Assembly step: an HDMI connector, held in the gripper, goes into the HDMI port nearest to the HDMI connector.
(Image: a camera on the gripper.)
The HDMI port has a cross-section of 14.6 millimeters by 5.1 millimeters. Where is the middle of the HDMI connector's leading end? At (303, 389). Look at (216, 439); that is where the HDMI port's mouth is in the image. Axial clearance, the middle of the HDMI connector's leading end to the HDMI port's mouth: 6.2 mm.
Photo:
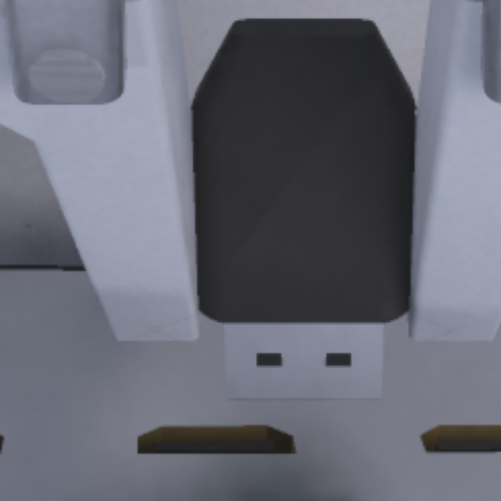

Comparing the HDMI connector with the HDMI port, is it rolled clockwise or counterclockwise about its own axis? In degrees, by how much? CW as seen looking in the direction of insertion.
Clockwise, 6°
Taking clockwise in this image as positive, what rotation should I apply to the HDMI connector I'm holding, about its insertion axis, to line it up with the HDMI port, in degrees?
-6°
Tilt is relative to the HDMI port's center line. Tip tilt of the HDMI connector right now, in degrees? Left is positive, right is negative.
-3°
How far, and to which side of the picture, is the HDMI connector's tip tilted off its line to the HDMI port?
3° to the right
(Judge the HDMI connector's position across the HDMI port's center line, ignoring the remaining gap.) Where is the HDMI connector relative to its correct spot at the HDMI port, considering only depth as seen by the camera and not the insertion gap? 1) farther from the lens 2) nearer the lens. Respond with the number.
2
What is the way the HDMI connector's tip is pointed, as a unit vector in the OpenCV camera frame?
[0.00, 0.93, 0.36]
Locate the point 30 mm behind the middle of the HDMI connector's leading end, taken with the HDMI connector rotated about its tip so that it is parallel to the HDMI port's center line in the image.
(324, 70)
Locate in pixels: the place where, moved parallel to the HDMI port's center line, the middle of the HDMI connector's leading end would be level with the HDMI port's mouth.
(300, 448)
